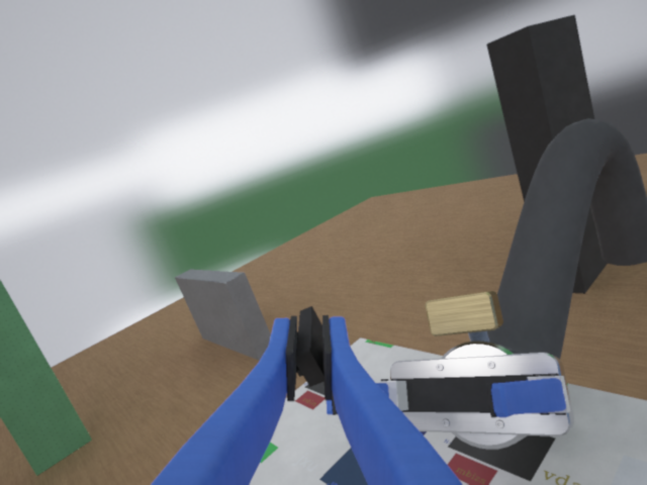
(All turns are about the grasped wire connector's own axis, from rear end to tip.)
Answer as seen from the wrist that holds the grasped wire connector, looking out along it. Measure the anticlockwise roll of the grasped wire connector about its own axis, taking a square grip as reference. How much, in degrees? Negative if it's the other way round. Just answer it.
24
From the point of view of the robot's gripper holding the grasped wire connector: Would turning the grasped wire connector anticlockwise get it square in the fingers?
No
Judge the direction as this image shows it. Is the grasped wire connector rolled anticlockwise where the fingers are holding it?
Yes
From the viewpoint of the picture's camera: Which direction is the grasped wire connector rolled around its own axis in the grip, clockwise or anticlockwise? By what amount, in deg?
24° anticlockwise
